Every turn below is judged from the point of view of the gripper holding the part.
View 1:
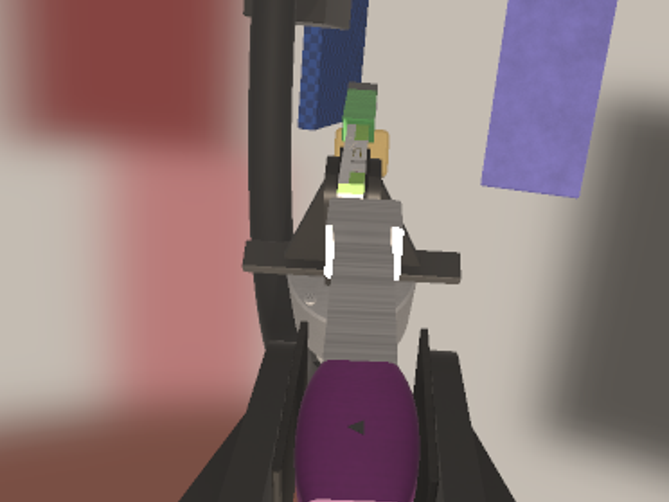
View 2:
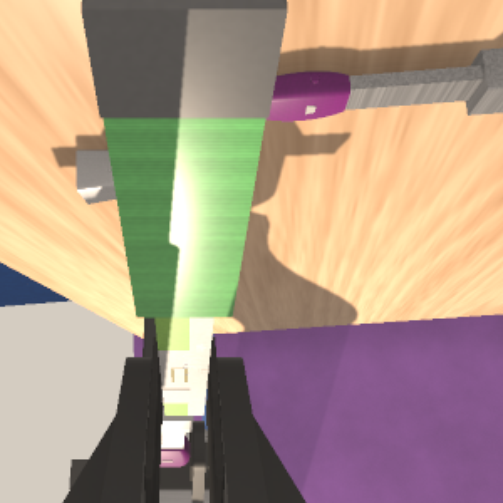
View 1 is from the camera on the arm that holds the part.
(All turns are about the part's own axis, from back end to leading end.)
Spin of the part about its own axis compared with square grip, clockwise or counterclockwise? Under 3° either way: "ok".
ok
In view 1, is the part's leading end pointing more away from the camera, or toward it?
away
